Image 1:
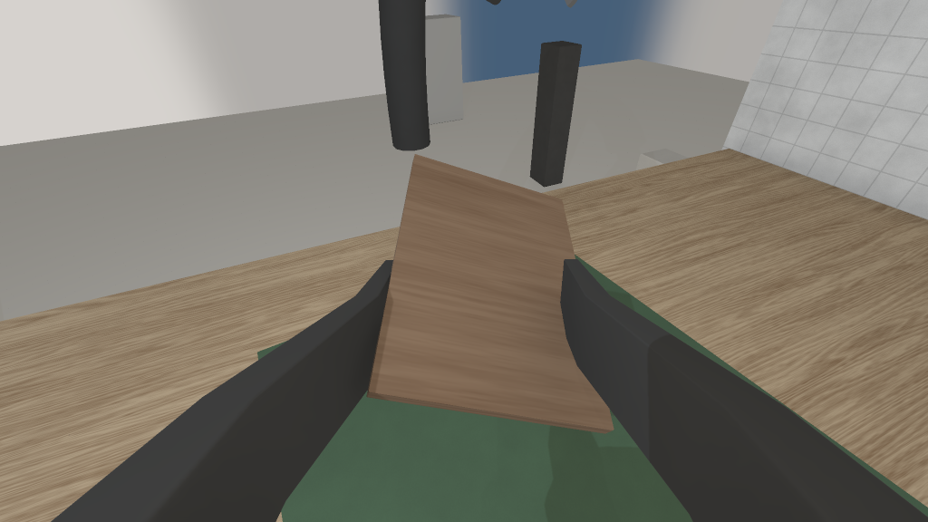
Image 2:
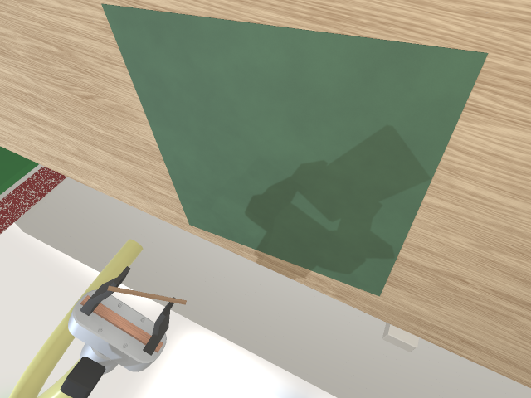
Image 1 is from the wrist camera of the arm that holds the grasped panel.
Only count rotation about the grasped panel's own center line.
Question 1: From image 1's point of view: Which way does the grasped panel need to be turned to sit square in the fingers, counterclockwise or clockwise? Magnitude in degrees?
Counterclockwise, 21 deg
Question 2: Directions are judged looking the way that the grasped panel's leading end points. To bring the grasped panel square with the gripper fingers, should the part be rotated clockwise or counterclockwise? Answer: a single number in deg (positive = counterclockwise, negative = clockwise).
21
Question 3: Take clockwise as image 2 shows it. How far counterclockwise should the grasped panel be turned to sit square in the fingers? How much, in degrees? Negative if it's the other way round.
-21
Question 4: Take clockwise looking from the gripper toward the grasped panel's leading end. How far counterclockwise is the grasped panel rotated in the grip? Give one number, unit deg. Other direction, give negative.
-21
